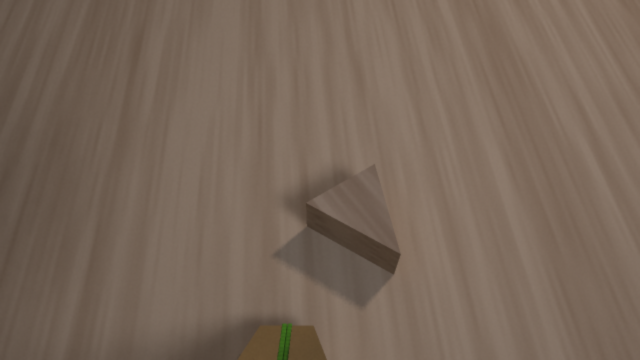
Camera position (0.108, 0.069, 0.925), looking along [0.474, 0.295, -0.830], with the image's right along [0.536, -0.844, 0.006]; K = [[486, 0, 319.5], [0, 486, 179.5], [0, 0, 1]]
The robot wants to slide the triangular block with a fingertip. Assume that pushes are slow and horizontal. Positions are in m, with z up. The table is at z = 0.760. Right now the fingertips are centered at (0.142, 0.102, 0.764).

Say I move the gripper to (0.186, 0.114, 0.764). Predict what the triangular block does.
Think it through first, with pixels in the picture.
The push goes from (287, 336) to (326, 221).
In the picture, it goes mostly up.
The center of mass is at (358, 217). Projected to the push's height, it's at (357, 223).
The push's line passes left of the center of mass.
Pushing up, left of the center of mass, turns it clockwise.
Answer: It slides, and turns clockwise by about 20° (seen from above).
